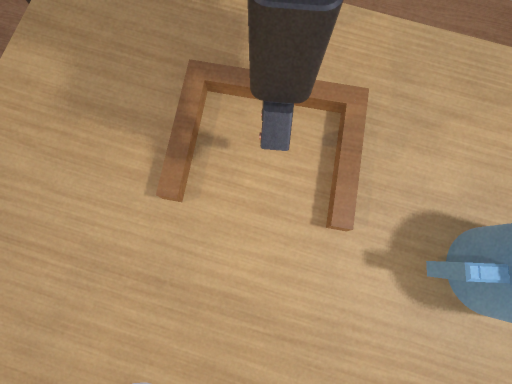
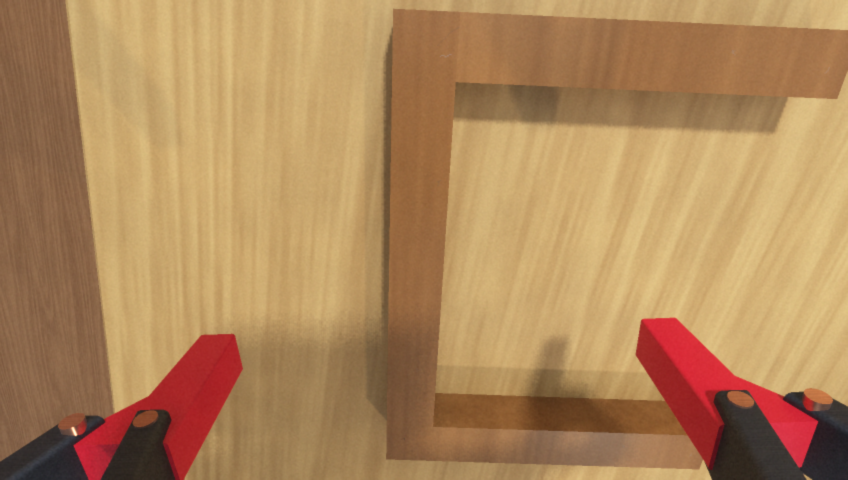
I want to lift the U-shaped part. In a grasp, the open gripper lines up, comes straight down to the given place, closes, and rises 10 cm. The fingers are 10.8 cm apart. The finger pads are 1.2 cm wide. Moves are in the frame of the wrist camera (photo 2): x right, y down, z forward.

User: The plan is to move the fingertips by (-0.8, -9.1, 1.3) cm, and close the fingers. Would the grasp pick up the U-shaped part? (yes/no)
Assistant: no
